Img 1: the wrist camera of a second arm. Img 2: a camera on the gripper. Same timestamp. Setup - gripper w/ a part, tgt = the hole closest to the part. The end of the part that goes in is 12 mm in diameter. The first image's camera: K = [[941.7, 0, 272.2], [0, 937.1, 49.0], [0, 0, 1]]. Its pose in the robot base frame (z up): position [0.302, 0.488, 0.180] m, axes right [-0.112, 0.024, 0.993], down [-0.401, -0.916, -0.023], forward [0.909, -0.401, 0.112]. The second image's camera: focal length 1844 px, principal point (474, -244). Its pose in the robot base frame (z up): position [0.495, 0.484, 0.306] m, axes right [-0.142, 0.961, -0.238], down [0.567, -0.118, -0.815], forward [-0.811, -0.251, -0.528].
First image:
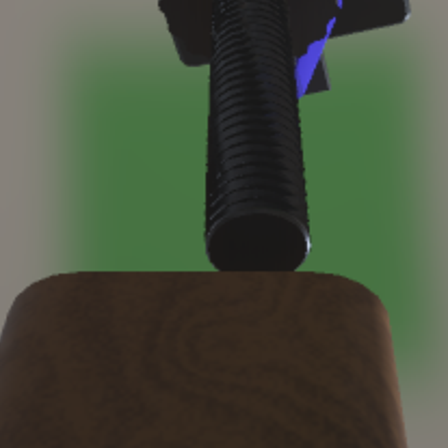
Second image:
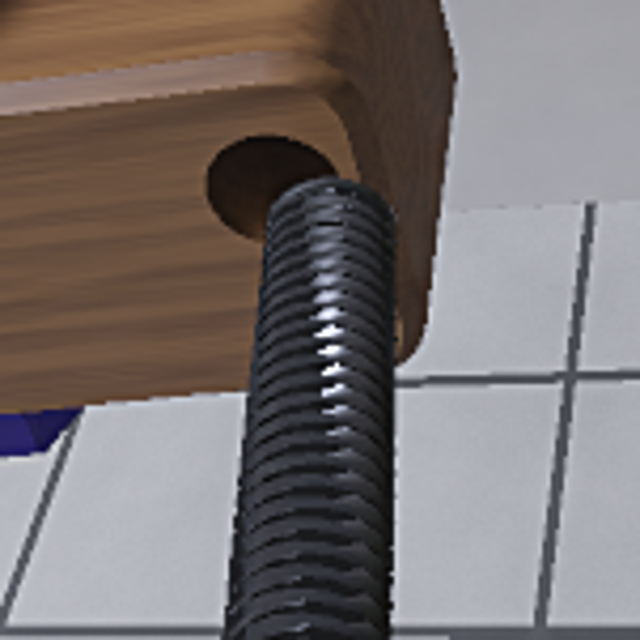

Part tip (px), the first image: (257, 249)
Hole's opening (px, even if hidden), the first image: (256, 329)
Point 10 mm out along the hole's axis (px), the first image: (257, 265)
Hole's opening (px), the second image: (274, 191)
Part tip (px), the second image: (331, 225)
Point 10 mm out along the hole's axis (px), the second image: (256, 268)
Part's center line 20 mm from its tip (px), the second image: (321, 402)
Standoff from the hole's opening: 6 mm
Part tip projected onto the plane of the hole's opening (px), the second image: (340, 182)
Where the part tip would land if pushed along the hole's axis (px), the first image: (257, 286)
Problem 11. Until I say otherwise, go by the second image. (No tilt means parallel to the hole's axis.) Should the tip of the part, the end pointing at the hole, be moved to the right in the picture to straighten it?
Yes
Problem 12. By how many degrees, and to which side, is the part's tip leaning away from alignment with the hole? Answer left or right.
5 degrees, left
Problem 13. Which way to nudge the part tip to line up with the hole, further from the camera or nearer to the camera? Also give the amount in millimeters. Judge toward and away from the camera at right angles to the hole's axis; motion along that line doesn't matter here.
Further, 3 mm
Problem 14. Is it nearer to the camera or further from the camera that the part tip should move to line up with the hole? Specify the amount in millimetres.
Further, 3 mm
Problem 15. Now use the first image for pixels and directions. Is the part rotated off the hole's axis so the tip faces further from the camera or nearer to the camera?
Further
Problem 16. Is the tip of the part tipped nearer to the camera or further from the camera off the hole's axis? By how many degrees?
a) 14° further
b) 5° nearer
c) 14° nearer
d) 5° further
d
